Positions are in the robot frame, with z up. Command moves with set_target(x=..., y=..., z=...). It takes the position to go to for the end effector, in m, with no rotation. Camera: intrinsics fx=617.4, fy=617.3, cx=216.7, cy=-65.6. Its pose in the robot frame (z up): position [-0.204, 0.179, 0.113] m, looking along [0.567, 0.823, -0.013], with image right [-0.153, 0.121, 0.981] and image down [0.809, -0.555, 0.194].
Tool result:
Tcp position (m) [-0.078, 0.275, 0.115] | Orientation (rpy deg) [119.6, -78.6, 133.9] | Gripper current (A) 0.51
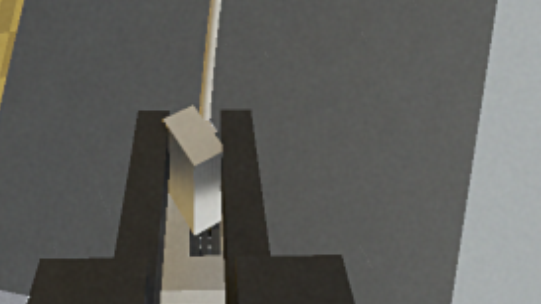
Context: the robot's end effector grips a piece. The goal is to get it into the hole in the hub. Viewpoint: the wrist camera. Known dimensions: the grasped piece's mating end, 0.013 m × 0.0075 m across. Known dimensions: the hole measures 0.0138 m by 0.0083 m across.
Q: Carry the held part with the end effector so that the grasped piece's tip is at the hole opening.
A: set_target(x=-0.068, y=0.275, z=0.119)
